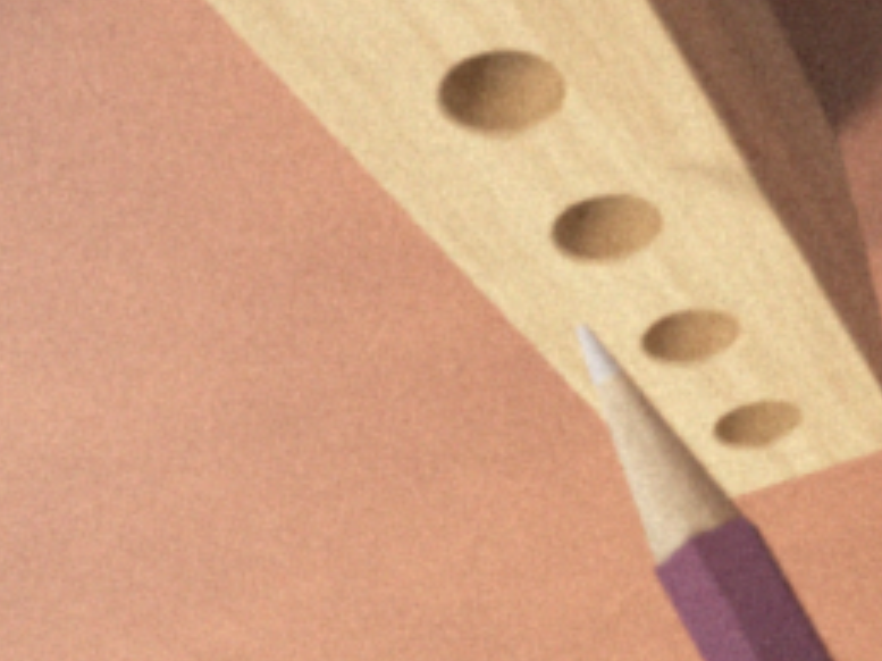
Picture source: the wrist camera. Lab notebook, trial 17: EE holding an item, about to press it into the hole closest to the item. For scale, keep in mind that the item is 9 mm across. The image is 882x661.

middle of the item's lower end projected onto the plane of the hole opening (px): [545, 118]
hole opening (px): [504, 95]
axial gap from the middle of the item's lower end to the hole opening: 20 mm
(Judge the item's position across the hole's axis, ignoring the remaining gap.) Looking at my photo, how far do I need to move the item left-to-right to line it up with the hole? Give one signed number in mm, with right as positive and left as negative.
-3 mm
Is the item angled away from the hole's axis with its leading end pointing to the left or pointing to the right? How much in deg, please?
17.8° left
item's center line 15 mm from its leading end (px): [674, 490]
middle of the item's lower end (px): [582, 327]
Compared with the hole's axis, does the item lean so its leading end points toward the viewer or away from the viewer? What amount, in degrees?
7.0° toward
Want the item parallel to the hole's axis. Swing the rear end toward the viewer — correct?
yes
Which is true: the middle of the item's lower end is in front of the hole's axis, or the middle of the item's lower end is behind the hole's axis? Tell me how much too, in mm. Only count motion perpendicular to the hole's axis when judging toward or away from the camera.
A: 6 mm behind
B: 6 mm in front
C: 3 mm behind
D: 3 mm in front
C
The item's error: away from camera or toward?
Away from the camera.
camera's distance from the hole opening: 15.6 cm
